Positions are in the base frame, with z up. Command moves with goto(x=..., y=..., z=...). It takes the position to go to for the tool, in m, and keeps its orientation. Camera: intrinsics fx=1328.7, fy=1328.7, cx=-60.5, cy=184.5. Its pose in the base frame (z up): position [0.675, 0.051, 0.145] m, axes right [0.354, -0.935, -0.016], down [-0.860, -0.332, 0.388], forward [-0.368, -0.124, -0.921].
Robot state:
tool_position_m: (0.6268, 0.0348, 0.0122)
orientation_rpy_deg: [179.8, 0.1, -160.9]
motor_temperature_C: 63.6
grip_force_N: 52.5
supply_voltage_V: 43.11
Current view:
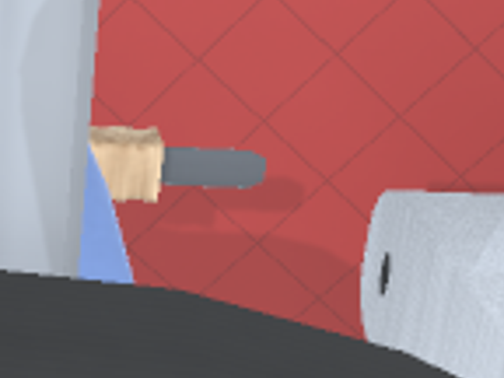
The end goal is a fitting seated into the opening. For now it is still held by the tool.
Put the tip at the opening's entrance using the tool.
goto(x=0.6235, y=0.0218, z=0.0210)
